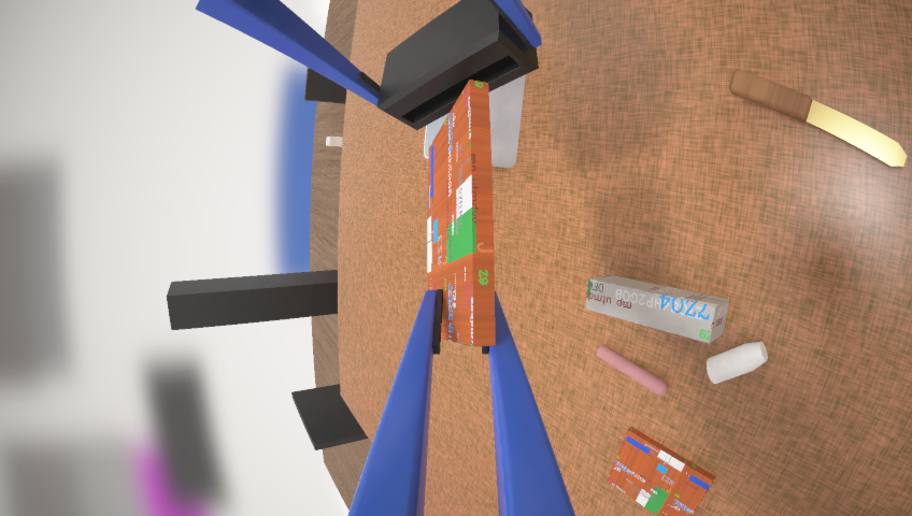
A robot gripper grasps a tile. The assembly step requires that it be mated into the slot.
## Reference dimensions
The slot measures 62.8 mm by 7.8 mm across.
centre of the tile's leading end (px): (453, 120)
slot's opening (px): (455, 92)
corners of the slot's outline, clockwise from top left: (401, 116), (508, 55), (520, 66), (413, 123)
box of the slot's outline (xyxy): [401, 55, 520, 123]
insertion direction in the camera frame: [0.04, -0.96, 0.29]
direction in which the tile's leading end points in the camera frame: [0.00, -0.99, 0.14]
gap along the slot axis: 15.1 mm
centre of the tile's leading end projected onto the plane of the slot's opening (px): (455, 92)
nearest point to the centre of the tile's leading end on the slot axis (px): (453, 119)

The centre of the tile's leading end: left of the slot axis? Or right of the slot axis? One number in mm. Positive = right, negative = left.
-0.1

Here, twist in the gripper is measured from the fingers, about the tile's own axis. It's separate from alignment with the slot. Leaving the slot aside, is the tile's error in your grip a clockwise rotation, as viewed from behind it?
Yes

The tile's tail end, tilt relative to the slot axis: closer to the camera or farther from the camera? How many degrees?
farther, 9°

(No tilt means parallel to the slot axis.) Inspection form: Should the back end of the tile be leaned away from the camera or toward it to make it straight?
The back end should be leaned 9° toward the camera.

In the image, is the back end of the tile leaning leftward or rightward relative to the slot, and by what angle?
Rightward, 3°

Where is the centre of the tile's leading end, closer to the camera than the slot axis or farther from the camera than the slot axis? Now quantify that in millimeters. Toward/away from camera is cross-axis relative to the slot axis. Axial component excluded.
farther, 0.1 mm

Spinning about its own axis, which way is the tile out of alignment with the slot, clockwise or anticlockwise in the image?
It's out anticlockwise.

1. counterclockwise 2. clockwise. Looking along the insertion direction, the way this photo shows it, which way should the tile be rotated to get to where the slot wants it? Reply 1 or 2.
2
